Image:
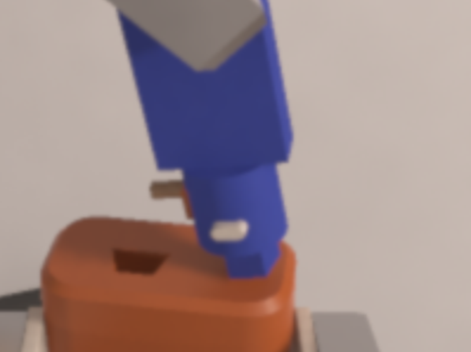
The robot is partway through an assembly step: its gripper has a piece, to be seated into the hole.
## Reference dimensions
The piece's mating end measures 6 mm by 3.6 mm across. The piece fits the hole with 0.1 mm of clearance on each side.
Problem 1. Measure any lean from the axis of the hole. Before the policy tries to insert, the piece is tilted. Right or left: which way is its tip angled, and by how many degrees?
Right, 11 degrees
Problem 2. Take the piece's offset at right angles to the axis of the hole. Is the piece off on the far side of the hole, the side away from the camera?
No
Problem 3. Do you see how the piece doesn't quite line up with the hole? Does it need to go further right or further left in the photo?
It needs to go further left.
